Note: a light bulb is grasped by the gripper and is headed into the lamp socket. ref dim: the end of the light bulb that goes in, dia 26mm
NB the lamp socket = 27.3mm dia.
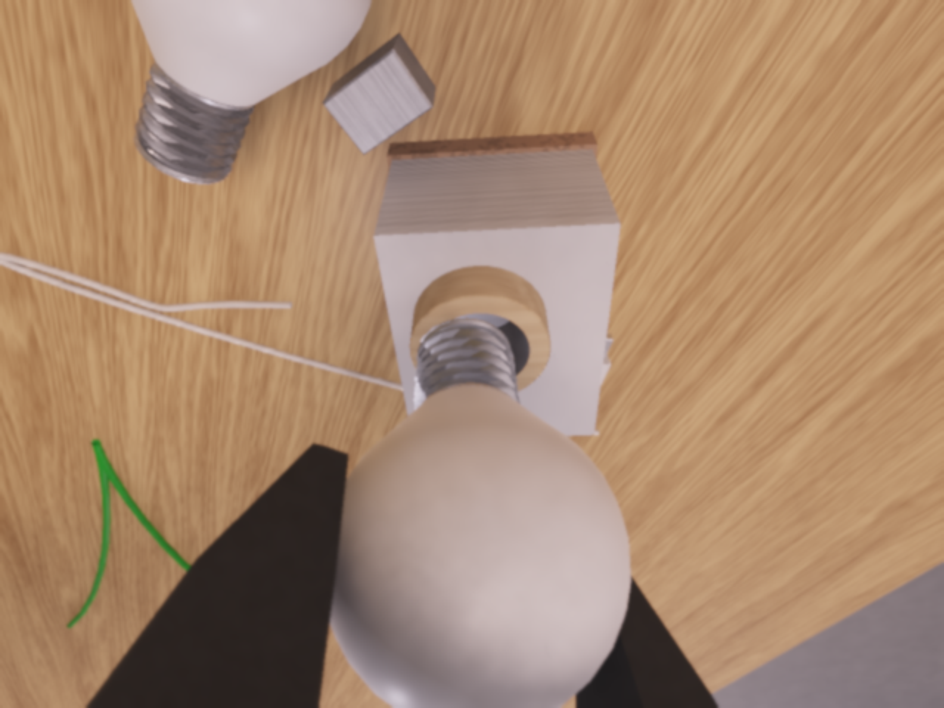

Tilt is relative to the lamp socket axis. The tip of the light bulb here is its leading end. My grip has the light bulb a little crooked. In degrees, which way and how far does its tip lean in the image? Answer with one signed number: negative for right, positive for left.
3°
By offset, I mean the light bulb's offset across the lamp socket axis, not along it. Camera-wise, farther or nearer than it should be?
Nearer
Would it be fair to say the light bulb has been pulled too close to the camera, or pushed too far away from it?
pulled
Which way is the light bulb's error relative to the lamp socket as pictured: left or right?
Left
